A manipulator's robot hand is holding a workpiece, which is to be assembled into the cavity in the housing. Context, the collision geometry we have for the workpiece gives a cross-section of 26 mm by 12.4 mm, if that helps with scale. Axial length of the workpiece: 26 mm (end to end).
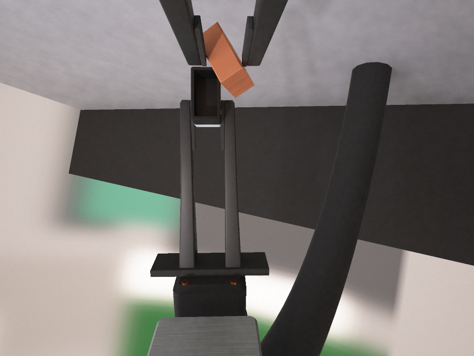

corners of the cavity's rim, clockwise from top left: (193, 69), (217, 70), (217, 116), (194, 116)

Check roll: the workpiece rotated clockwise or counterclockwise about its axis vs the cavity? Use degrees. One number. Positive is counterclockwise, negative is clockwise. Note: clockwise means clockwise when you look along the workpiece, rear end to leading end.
29

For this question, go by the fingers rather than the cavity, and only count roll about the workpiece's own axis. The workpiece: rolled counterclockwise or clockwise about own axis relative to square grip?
counterclockwise
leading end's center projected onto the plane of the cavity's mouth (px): (233, 76)

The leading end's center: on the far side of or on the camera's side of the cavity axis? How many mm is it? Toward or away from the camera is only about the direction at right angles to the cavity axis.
8.6 mm to the far side

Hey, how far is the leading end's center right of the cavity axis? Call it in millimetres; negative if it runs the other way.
17.0
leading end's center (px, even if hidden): (234, 72)
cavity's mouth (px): (205, 93)
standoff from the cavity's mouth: 6.4 mm
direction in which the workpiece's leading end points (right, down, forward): [0.29, -0.02, 0.96]

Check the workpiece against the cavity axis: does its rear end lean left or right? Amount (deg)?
18 deg left

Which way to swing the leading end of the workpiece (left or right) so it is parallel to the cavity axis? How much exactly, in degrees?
18 deg left
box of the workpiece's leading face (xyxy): [216, 48, 253, 96]
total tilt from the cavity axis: 18 deg
